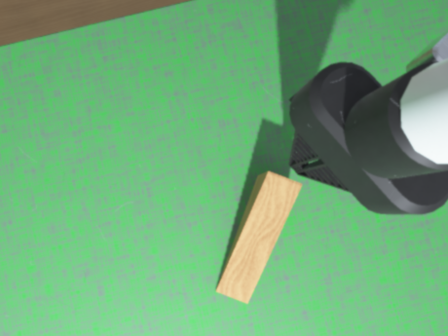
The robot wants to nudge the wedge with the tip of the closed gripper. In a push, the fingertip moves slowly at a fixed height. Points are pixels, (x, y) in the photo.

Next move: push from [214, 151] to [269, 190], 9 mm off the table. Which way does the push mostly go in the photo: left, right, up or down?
right

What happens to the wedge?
It slides, and turns clockwise by about 25° (seen from above).
